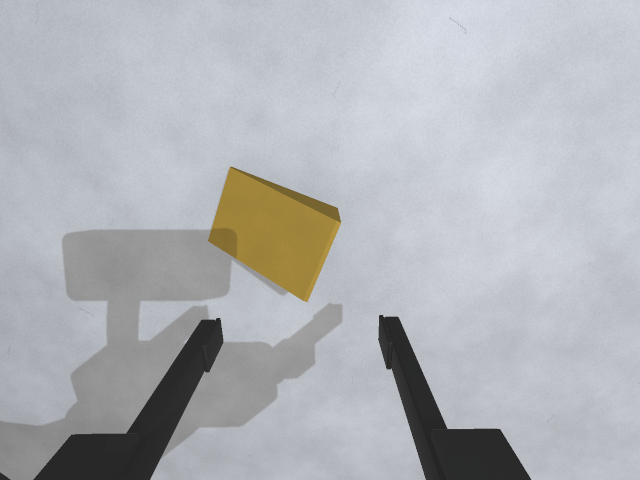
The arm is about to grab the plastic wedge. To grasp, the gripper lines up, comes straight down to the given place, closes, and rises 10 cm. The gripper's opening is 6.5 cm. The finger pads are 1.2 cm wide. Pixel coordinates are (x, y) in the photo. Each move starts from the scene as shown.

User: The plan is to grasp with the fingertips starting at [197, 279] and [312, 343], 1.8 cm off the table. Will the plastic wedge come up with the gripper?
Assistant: No

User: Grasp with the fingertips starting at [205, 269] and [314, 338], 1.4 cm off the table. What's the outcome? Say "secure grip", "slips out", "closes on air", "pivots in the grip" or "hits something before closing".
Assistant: closes on air

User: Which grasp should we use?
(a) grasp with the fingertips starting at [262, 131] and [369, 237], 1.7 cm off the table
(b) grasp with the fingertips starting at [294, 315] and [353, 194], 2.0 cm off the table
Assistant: (b)
